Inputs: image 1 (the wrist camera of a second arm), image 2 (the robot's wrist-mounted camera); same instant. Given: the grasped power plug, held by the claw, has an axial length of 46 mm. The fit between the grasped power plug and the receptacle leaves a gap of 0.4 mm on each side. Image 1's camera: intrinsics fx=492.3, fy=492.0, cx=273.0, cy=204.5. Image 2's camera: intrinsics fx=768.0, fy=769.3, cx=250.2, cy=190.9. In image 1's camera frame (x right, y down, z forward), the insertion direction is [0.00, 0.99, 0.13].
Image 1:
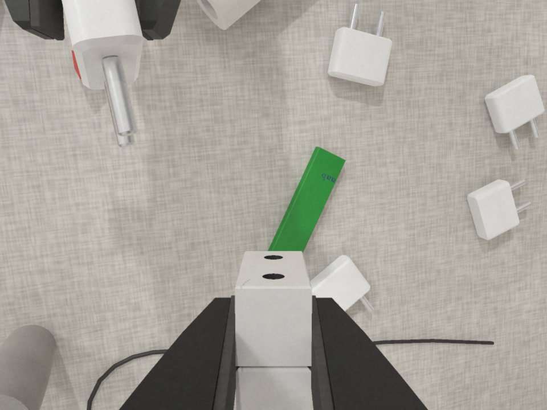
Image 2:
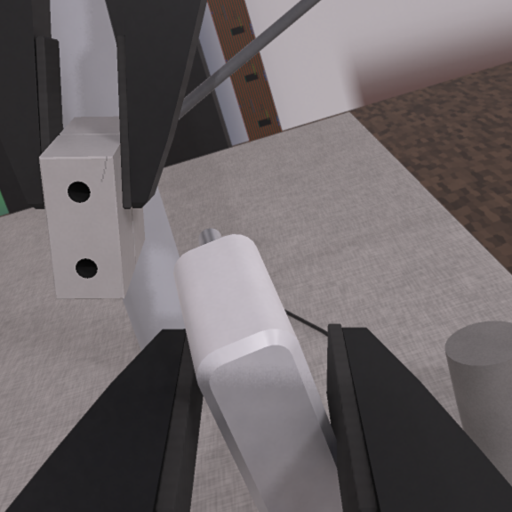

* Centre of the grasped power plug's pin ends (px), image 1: (127, 140)
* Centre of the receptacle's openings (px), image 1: (273, 266)
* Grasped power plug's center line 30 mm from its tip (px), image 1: (98, 13)
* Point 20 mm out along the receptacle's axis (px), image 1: (273, 186)
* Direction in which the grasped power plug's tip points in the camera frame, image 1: [0.21, 0.98, 0.05]
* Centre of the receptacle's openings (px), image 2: (82, 231)
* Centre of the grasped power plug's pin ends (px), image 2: (226, 278)
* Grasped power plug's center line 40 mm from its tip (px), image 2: (274, 418)
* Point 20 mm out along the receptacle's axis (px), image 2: (61, 269)
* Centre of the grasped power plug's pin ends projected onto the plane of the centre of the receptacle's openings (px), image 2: (232, 216)
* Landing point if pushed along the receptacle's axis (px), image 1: (132, 269)
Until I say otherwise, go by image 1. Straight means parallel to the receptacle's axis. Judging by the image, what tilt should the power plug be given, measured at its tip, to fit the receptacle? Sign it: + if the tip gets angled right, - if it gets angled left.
-11°
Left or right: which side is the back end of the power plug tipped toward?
Left
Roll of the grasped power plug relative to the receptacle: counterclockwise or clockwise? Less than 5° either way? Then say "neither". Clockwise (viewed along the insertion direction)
Counterclockwise
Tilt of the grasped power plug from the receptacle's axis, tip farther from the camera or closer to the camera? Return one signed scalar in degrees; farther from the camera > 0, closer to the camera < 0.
-6
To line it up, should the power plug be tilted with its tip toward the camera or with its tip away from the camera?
Tilt it 6° with its tip away from the camera.
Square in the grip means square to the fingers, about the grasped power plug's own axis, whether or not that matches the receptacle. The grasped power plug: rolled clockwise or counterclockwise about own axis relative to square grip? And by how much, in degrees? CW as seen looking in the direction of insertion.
Counterclockwise, 18°
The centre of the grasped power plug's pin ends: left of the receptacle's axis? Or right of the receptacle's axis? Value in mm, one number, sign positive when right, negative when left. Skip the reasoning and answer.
-34.5
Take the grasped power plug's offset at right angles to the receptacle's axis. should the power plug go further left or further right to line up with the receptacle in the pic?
further right
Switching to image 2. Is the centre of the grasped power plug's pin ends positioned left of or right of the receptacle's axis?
Right
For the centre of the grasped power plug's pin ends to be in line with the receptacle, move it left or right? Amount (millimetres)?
Left, 31.3 mm
